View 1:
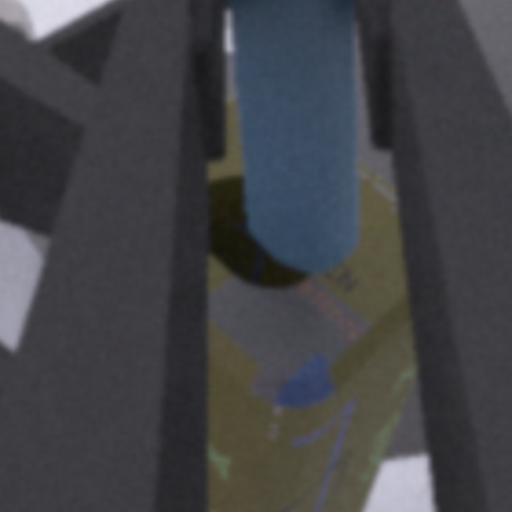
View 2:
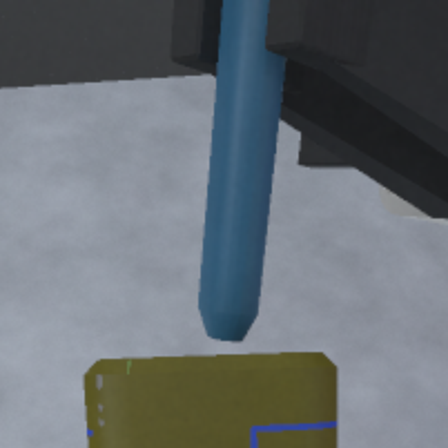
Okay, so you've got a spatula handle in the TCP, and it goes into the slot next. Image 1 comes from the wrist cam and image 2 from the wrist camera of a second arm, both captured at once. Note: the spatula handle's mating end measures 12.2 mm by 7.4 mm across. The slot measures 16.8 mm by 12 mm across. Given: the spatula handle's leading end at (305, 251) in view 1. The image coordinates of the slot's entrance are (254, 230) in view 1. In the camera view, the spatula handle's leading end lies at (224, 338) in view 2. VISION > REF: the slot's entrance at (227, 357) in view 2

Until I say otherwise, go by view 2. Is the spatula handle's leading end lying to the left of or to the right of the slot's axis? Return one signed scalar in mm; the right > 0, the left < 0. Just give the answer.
-0.4
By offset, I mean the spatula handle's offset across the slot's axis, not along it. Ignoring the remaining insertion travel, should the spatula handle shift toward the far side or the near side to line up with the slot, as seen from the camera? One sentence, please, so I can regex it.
It should shift toward the near side.
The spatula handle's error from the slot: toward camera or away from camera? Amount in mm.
Away from camera, 6.9 mm.
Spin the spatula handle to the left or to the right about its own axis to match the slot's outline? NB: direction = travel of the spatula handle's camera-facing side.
Left
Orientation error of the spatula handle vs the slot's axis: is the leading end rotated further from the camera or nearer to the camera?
Further
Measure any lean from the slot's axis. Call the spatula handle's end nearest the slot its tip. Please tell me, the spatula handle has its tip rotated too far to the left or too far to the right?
Too far to the left.
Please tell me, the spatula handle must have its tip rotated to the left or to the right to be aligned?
To the right.
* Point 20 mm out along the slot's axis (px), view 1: (280, 107)
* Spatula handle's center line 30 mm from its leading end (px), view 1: (292, 51)
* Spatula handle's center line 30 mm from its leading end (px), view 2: (246, 109)
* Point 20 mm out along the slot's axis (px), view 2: (222, 204)
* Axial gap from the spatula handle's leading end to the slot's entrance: 2.9 mm
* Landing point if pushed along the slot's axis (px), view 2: (225, 358)
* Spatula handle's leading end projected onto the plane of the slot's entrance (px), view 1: (300, 268)
